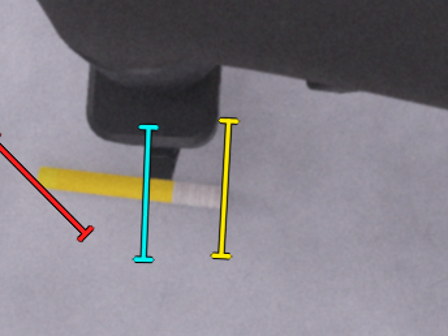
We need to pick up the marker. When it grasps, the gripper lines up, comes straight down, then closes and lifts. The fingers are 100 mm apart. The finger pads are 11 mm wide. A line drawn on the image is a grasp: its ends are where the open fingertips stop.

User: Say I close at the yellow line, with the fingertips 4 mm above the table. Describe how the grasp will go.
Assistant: It's held firmly, and lifts cleanly.
